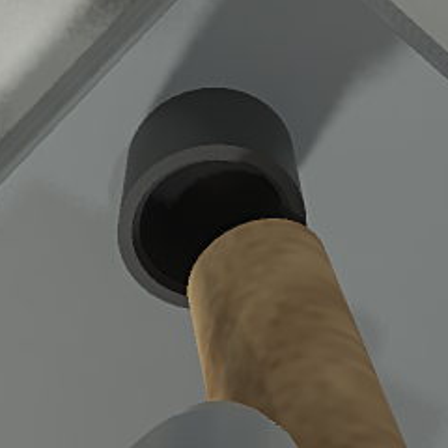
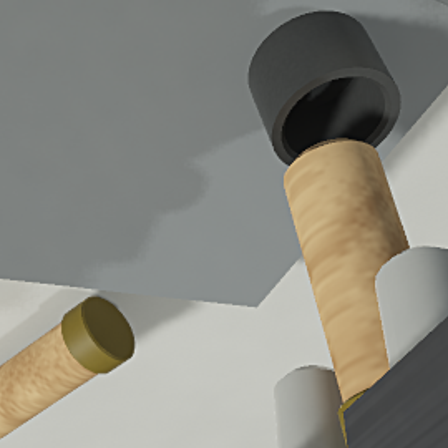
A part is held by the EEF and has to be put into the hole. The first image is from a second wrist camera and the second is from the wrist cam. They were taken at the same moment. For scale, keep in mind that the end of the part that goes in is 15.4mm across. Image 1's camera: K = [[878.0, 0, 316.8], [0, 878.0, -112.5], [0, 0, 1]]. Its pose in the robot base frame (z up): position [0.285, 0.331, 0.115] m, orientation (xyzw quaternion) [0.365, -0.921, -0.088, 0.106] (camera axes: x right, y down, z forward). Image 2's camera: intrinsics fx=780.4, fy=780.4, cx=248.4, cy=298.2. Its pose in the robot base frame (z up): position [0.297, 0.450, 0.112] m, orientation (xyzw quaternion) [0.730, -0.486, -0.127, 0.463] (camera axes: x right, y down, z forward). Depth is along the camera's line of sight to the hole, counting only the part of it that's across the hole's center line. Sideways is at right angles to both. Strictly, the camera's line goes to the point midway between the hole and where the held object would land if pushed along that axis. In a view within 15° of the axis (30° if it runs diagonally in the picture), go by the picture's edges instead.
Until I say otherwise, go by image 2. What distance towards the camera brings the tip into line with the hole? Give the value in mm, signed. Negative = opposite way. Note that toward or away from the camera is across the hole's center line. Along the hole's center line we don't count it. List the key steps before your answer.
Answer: Image 2: tip at (328, 161), hole at (336, 123)
Image 1: tip at (255, 266), hole at (213, 229)
Let g be the gap along the axis, d the offset away from image 2's camera, and s the offset to the right in image 2
s ≈ -3.7 mm
In image 2 it looks 4.7 mm out along the axis: 0.74 g + 0.67 d + 0.01 s = 4.7
In image 1 it looks 4.5 mm across the axis (right is positive): 0.99 d - 0.16 s = 4.5
Solving: g = 2.8 mm, d = 3.9 mm
So: 3.9

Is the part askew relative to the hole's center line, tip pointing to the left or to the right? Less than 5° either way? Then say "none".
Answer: Right

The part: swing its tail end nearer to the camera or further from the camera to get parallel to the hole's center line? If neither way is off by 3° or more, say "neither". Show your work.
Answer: If it were straight, the part would be seen about 50° from end-on
It's seen about 58° from end-on
Its tail end leans 58 - 50 = 8° further from the camera, so its tip points nearer to the camera
So: Nearer

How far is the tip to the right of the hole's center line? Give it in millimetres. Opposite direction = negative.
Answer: -3.7
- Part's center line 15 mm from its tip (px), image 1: (289, 378)
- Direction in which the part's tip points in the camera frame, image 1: [-0.28, -0.32, 0.91]
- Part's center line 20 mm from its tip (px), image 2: (362, 272)
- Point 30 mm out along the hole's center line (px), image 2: (409, 275)
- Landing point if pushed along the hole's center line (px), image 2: (322, 148)
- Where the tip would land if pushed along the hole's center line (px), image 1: (253, 249)

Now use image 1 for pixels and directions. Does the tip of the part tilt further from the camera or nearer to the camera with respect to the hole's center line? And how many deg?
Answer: 5° nearer

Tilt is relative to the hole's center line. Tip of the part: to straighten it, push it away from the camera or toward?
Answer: Away
